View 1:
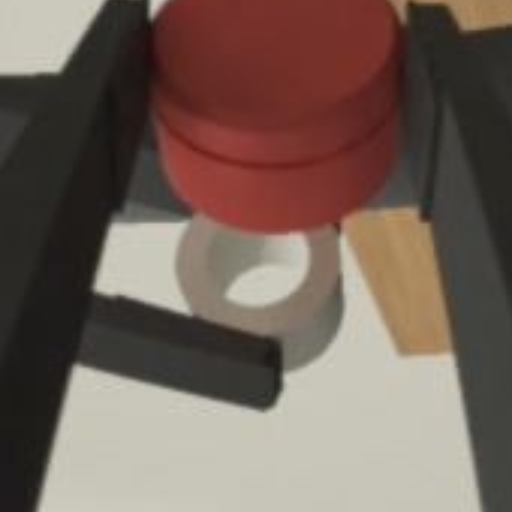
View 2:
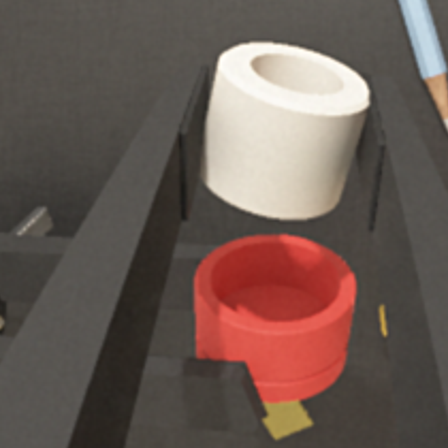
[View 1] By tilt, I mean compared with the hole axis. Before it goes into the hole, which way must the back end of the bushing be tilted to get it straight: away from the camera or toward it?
The back end must be tilted 10° toward the camera.
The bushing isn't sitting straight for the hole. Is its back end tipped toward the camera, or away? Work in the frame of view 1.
Away
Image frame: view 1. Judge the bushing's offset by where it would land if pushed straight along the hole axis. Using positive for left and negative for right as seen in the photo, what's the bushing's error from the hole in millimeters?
+5.0 mm
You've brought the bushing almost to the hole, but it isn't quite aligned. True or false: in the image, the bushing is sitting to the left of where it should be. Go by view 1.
True
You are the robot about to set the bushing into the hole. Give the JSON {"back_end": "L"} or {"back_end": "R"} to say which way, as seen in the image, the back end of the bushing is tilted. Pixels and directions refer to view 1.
{"back_end": "R"}
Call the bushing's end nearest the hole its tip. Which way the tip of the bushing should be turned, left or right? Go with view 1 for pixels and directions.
It should be turned to the right.
